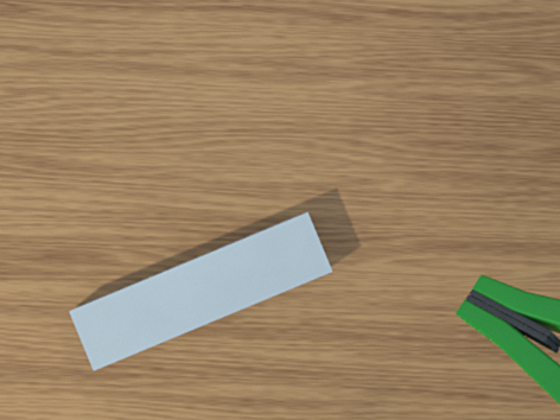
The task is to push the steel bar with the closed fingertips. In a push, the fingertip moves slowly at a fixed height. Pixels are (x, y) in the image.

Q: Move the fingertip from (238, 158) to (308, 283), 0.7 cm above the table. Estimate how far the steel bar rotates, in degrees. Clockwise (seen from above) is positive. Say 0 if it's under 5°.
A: 36
